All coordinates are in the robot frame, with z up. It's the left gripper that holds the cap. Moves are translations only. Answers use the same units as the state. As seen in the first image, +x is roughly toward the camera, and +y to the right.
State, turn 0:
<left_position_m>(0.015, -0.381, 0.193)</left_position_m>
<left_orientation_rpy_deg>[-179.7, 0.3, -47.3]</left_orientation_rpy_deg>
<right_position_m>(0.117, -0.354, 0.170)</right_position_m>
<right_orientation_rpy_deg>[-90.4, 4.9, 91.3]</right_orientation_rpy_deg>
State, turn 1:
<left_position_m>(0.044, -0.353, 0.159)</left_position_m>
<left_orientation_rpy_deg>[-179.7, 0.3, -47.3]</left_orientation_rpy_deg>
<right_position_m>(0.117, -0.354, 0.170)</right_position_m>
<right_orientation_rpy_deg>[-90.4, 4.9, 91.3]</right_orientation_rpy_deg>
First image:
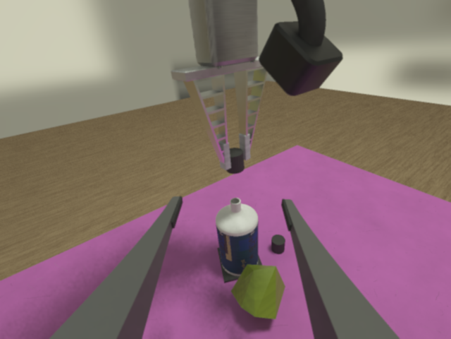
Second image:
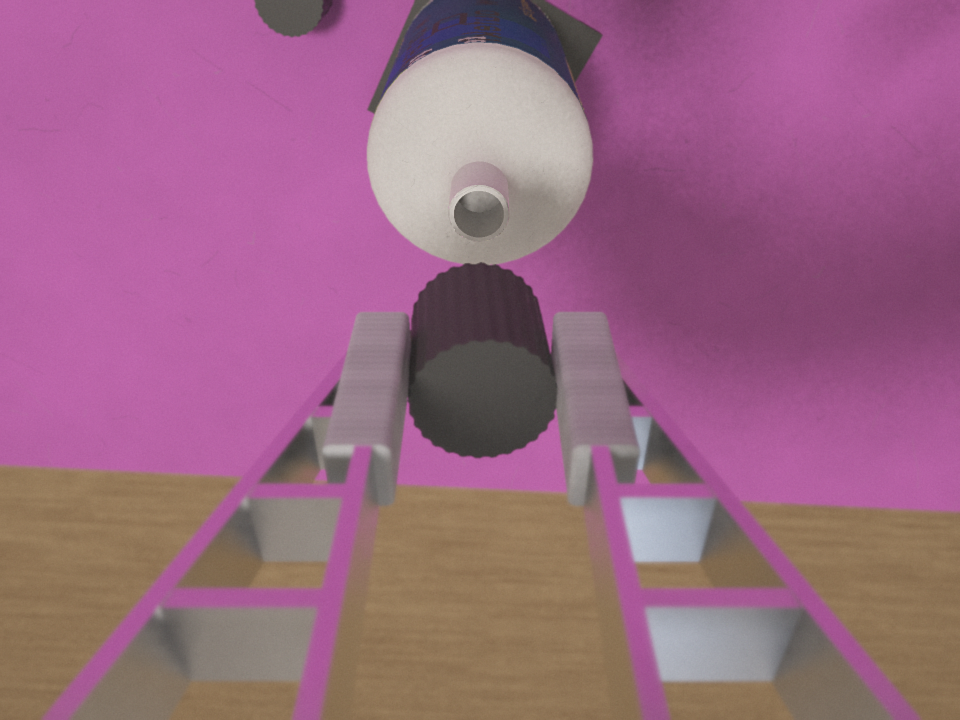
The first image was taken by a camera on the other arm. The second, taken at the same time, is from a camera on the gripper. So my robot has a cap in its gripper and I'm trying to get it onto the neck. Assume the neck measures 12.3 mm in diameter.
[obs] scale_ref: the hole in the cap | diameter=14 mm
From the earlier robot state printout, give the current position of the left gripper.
(0.044, -0.353, 0.159)

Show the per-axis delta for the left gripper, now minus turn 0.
(0.029, 0.028, -0.034)

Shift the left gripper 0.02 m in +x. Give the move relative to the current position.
(0.020, 0.000, 0.000)
